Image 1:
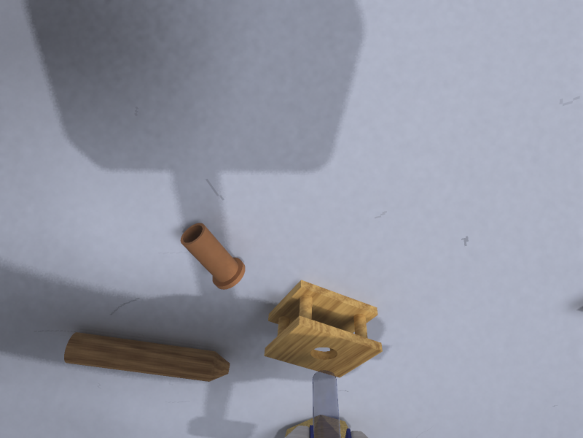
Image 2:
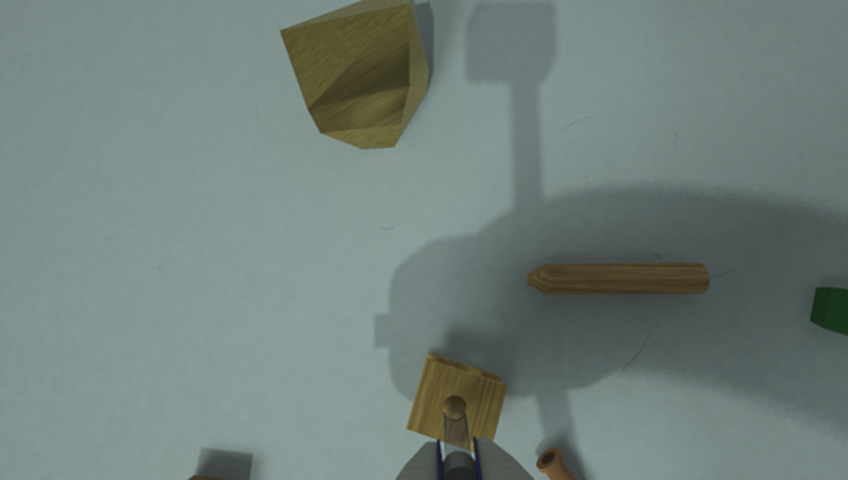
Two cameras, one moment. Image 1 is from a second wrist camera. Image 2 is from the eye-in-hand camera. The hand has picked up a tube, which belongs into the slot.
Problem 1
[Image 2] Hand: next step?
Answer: Swing the tube's tail end 13° closer to the camera, pivoting on its tip. Then guide it straight in.
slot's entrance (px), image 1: (323, 353)
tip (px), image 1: (324, 377)
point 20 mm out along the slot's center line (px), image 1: (324, 406)
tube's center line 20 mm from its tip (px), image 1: (326, 429)
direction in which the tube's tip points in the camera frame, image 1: [0.04, -0.53, 0.85]
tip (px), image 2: (454, 415)
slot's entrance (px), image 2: (454, 408)
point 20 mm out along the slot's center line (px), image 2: (455, 425)
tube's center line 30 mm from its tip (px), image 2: (459, 467)
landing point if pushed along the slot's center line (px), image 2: (454, 408)
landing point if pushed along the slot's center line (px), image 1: (324, 353)
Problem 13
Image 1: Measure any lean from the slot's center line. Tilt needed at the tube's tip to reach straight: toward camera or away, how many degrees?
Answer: Toward, 12°
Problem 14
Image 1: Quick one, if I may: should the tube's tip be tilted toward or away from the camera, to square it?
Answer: Toward
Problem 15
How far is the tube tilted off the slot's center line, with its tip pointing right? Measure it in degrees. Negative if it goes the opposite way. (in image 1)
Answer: -2
